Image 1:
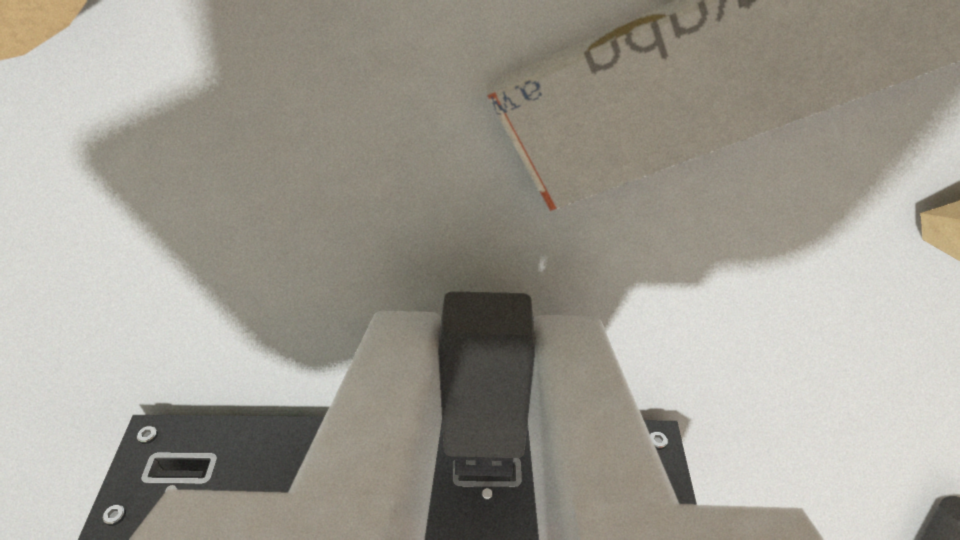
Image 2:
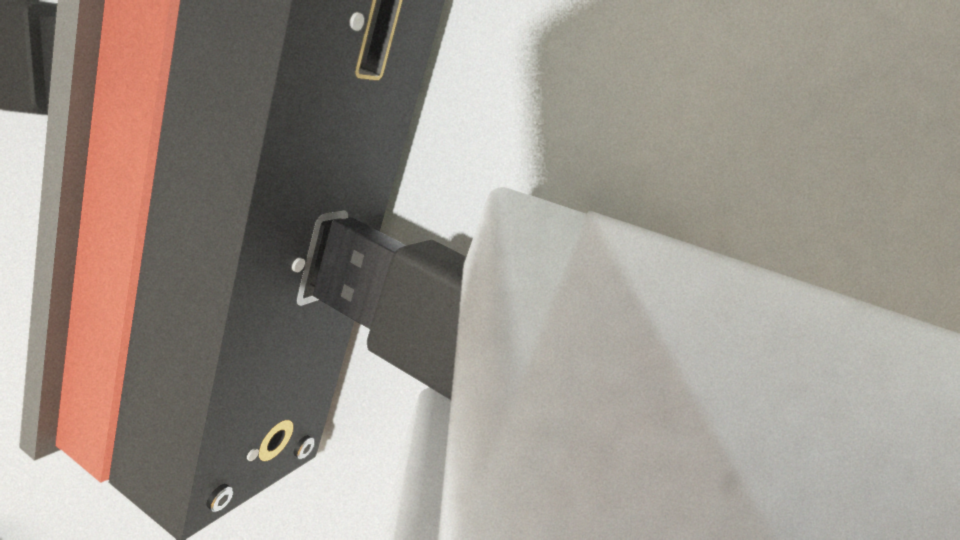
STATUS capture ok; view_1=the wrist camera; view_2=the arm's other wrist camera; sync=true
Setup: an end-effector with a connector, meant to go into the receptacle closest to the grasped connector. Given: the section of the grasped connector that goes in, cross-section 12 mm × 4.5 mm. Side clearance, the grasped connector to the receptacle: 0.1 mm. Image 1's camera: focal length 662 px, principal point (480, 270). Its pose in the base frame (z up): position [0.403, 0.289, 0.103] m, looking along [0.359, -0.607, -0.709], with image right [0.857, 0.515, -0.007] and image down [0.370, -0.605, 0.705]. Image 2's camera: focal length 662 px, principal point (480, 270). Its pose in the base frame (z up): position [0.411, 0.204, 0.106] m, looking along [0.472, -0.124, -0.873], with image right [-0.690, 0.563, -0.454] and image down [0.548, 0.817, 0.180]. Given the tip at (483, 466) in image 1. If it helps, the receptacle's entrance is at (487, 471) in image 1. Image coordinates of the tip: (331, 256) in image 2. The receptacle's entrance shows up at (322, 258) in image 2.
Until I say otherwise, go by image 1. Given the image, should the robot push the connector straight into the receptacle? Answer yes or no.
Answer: No. Shift the connector 0.8 mm right. Then push it straight in.
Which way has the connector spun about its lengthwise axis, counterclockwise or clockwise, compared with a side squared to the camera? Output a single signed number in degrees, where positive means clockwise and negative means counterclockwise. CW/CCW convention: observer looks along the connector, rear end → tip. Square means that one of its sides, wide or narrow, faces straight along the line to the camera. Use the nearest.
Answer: 0
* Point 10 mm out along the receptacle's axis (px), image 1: (488, 446)
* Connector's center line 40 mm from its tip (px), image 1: (486, 348)
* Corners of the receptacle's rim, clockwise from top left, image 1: (458, 460), (515, 461), (516, 481), (458, 481)
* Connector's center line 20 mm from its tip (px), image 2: (445, 319)
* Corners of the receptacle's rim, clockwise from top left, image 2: (321, 221), (343, 217), (323, 292), (301, 298)
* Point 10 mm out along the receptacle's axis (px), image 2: (376, 288)
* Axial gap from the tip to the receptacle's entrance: 1.1 mm
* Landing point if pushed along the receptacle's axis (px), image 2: (325, 253)
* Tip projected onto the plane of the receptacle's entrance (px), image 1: (483, 469)
